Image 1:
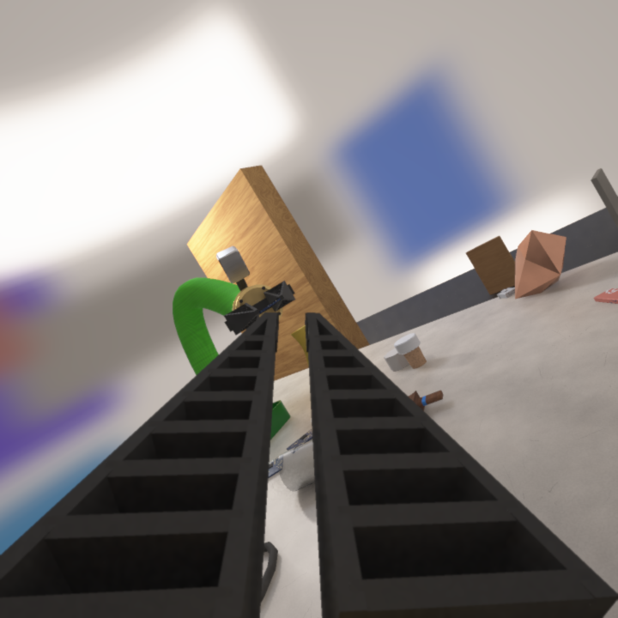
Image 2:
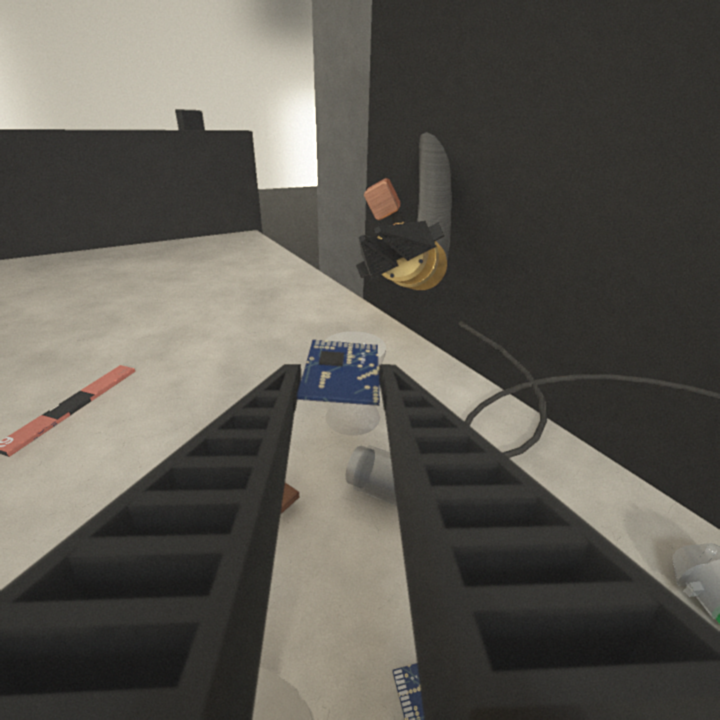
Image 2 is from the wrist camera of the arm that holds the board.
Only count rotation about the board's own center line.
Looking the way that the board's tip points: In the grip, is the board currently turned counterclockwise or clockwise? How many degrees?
clockwise, 3 degrees
